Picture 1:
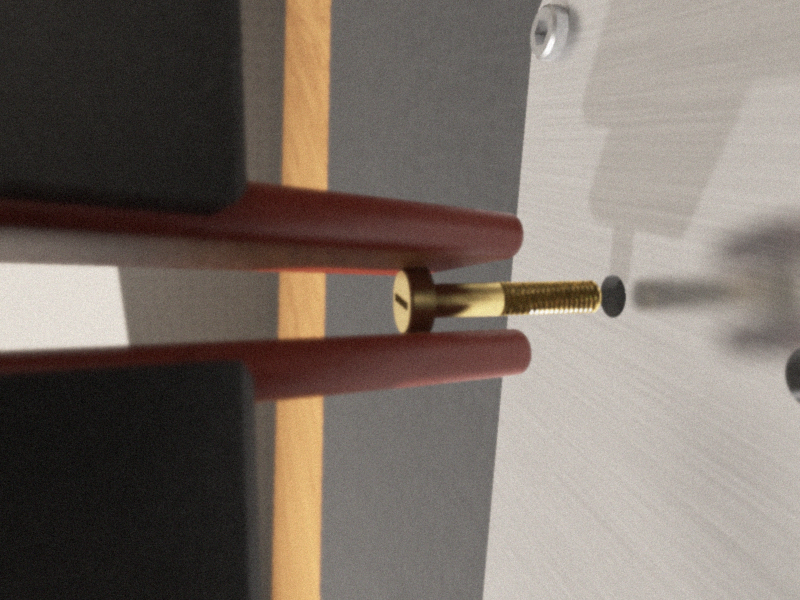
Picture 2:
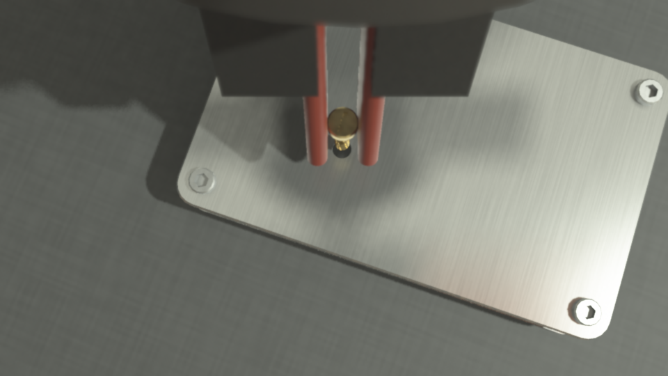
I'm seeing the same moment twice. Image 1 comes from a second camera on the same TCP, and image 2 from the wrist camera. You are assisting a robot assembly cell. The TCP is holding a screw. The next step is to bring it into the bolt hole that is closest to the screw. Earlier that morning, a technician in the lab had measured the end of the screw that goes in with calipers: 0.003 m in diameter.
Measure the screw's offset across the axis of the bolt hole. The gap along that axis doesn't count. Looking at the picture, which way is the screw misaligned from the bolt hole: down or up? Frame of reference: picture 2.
Up
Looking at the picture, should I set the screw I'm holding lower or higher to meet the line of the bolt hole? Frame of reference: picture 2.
lower
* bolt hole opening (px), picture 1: [612, 296]
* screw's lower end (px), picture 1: [592, 296]
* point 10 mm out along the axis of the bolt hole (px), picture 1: [513, 298]
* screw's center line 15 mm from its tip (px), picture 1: [434, 300]
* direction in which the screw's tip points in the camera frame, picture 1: [0.96, -0.03, 0.27]
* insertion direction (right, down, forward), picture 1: [0.96, -0.03, 0.27]
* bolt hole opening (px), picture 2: [341, 148]
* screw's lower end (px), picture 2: [342, 143]
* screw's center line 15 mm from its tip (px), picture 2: [342, 126]
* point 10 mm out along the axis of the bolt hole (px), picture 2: [342, 138]
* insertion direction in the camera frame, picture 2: [0.01, 0.13, 0.99]
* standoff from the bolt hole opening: 2.5 mm
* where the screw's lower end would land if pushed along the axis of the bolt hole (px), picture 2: [342, 145]
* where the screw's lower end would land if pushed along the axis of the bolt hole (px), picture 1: [616, 295]
